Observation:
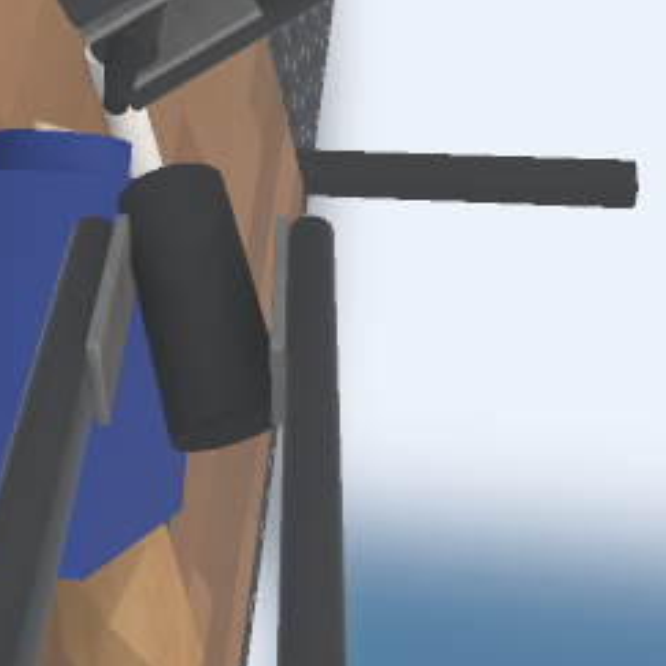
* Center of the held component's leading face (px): [170, 190]
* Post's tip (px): [115, 107]
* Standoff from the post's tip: 6.0 mm
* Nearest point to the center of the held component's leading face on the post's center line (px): [109, 143]
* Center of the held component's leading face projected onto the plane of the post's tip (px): [174, 154]
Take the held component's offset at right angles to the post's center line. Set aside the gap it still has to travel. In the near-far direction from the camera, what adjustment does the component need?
Move it nearer the camera.
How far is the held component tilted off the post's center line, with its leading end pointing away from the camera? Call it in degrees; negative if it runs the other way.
-6
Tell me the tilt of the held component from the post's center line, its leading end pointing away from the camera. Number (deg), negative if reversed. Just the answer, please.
-6
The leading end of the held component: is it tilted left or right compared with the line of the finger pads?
Left
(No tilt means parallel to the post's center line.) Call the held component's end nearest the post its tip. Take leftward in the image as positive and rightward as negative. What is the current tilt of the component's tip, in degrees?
18°
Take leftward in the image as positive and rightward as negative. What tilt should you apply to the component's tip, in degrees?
-18°
